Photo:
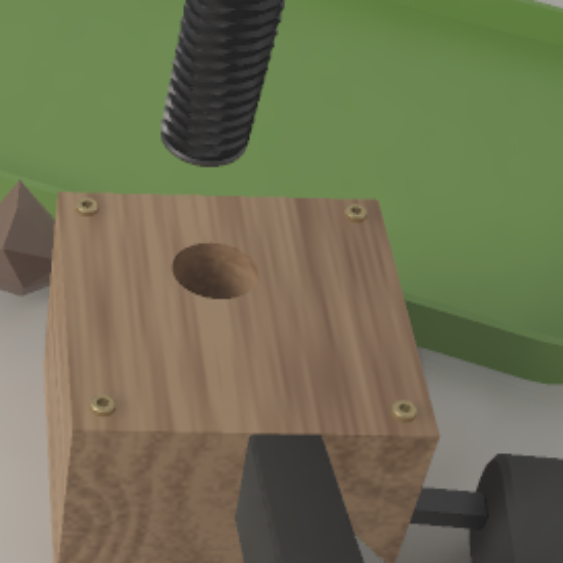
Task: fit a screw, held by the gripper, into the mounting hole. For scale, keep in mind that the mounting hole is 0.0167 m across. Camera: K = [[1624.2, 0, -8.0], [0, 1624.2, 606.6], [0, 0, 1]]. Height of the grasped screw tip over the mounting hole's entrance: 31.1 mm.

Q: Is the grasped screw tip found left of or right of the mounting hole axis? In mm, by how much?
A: Left, 6.2 mm

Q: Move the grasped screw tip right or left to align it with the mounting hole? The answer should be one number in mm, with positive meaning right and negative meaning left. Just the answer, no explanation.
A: 6.2

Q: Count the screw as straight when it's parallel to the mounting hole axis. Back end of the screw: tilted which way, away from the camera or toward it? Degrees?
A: Toward the camera, 4°

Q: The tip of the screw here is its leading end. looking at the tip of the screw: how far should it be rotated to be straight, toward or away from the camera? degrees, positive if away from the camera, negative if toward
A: -4°

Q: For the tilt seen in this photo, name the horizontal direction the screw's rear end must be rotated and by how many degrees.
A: Left, 3°

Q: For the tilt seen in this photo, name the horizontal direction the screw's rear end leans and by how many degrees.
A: Right, 3°

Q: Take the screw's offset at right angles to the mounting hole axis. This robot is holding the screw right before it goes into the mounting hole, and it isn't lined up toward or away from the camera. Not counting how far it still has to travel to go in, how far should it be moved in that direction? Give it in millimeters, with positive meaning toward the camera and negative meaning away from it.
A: -4.0 mm
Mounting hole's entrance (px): (215, 270)
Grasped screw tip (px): (203, 139)
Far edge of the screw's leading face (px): (208, 112)
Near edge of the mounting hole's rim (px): (210, 298)
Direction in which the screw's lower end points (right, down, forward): [-0.07, 0.56, 0.83]
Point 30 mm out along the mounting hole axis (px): (240, 136)
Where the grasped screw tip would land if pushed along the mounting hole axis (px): (180, 278)
